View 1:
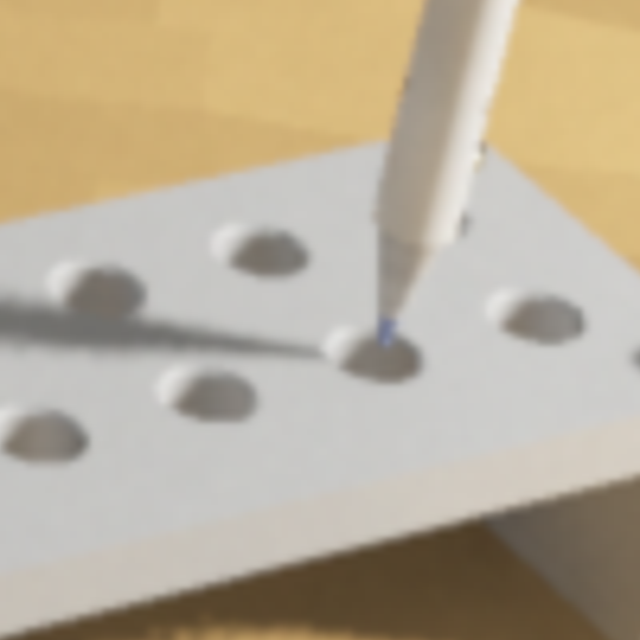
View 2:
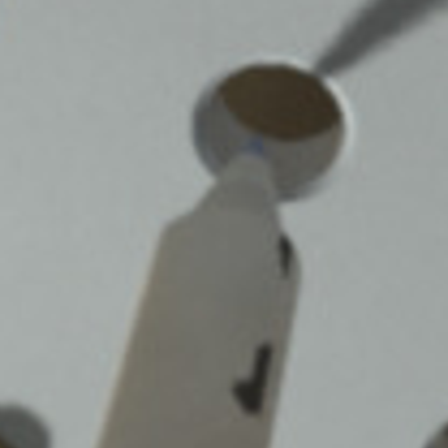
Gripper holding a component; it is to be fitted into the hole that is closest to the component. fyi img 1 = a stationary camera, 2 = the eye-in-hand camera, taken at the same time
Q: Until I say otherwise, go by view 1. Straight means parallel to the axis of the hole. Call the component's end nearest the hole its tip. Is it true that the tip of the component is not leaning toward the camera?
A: No
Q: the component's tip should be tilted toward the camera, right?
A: no
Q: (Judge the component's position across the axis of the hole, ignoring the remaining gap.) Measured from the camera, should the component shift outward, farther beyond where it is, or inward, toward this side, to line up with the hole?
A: Outward
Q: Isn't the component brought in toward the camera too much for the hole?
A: Yes
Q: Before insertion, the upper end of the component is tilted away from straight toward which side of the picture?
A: Right
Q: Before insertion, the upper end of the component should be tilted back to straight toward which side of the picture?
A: Left
